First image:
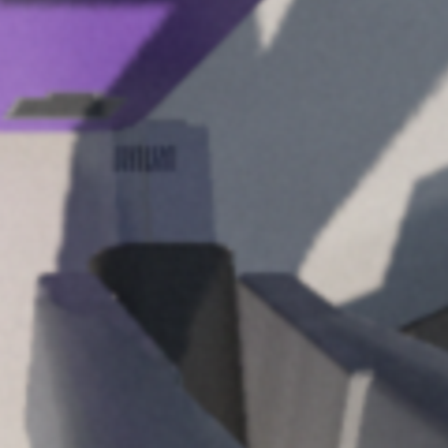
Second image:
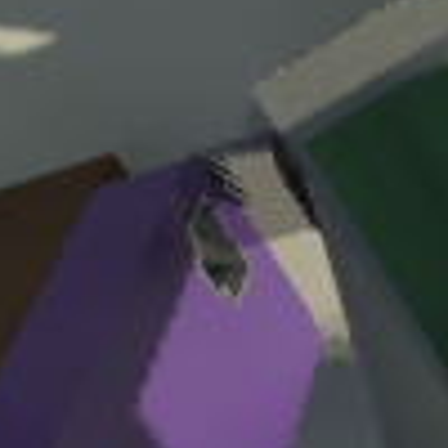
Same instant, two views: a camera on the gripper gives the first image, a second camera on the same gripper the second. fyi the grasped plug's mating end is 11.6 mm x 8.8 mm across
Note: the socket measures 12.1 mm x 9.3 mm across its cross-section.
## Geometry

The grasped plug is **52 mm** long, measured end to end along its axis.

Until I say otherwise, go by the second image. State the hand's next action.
Shift the grasped plug 6 mm down in the image and 8 mm away from the camera. Then guide it straight in.
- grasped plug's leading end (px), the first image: [151, 133]
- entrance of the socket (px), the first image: [63, 108]
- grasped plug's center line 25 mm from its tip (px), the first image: [163, 334]
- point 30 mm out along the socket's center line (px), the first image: [75, 343]
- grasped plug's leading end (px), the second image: [204, 203]
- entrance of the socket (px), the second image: [220, 250]
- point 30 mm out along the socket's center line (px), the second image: [428, 196]
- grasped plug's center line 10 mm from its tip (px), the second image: [271, 184]
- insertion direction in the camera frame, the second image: [-0.72, 0.30, 0.63]
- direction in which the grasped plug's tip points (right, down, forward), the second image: [-0.72, 0.30, 0.63]
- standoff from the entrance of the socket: 4 mm
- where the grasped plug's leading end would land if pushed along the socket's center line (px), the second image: [176, 211]
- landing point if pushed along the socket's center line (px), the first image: [148, 99]
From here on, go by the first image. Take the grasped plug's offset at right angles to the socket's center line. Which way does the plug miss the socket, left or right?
right
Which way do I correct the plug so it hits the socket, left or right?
left
